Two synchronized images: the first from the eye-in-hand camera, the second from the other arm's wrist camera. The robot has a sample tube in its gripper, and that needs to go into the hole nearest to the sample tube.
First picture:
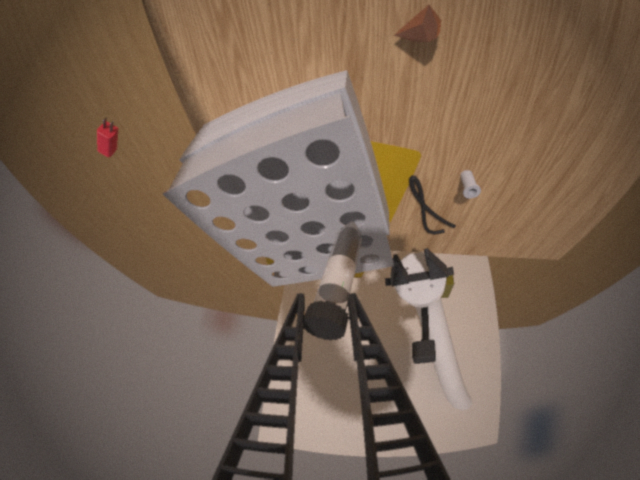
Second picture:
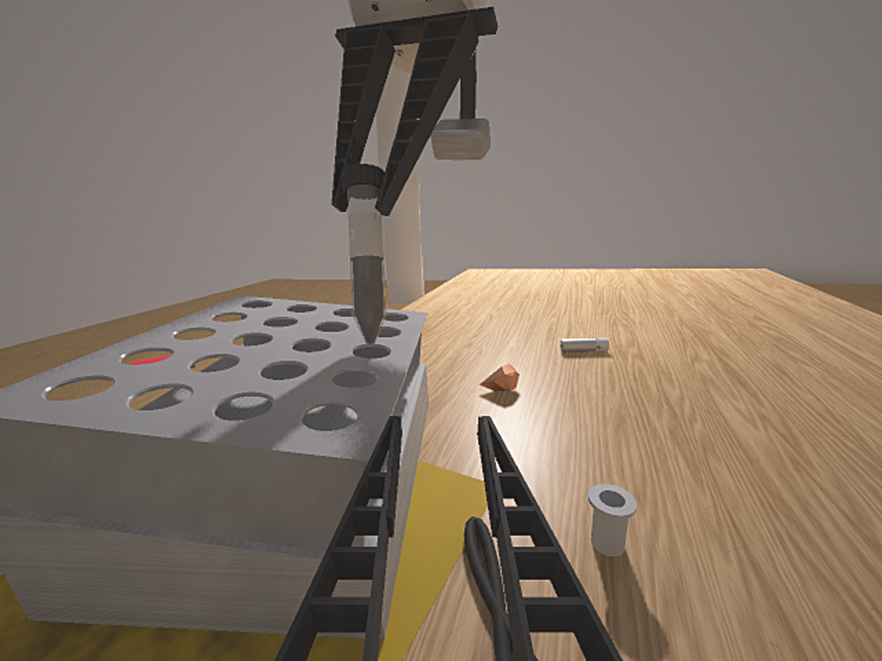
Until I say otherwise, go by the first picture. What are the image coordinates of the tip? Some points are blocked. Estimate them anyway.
(352, 223)

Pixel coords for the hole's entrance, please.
(352, 220)

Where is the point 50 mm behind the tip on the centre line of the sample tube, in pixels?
(341, 265)

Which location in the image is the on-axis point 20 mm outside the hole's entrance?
(354, 239)

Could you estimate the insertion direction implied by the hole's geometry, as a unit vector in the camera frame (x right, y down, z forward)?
[0.00, -0.83, 0.56]

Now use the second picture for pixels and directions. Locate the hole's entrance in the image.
(371, 350)

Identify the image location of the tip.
(370, 345)

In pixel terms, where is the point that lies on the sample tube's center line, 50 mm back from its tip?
(367, 259)

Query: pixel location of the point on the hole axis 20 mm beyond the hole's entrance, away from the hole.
(372, 318)

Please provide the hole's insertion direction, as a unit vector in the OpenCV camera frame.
[-0.07, 0.94, 0.32]

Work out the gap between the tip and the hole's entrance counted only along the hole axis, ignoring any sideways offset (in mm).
4 mm

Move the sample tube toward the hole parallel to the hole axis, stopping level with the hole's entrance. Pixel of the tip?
(370, 350)

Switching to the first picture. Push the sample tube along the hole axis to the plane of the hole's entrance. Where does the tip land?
(352, 220)

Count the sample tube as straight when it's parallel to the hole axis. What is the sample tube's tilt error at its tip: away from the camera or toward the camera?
The tip is off by 18.0° away from the camera.

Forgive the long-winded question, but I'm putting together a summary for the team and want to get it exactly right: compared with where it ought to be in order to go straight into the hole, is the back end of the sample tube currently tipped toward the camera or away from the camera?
Toward

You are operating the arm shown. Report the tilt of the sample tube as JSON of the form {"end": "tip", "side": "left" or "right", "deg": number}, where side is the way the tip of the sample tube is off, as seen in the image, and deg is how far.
{"end": "tip", "side": "right", "deg": 11.8}

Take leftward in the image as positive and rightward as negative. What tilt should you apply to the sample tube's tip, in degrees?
11.8°

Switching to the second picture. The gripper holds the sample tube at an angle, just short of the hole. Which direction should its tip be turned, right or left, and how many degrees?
Left, 3.5 degrees

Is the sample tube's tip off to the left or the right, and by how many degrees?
The right, 3.5°

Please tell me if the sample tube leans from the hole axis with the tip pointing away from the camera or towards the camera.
towards
